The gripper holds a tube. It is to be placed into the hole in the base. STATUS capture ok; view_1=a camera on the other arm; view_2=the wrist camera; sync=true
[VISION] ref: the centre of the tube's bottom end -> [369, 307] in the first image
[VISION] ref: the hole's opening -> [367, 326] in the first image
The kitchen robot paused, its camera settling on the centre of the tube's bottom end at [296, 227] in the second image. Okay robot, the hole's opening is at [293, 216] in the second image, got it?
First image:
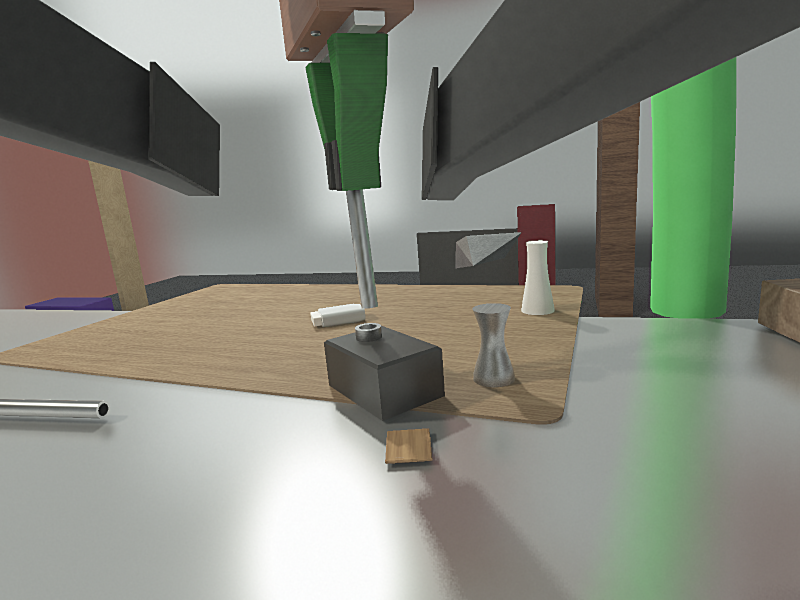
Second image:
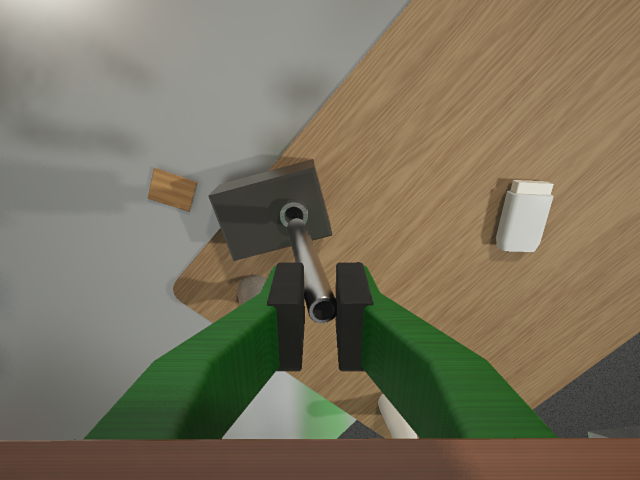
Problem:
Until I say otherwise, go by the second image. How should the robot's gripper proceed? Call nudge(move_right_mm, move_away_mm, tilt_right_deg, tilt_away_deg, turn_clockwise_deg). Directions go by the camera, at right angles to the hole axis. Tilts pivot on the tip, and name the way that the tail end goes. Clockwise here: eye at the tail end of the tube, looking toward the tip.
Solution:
nudge(-2.0, -2.7, -7, 1, 0)

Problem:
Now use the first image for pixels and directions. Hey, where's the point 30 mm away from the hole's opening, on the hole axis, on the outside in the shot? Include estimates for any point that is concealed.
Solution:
[363, 278]

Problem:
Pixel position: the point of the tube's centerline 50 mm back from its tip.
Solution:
[358, 223]

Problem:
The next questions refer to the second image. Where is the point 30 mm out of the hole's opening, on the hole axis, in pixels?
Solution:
[292, 234]

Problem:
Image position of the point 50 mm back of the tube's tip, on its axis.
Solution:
[309, 267]

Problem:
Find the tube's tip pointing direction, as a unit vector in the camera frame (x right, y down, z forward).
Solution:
[-0.17, -0.36, 0.92]

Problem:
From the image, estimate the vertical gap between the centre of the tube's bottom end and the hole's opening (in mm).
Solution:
11 mm

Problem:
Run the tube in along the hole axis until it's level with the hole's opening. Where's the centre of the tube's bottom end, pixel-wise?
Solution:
[297, 220]

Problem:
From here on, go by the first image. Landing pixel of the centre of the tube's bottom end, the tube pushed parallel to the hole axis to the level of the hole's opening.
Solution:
[371, 325]
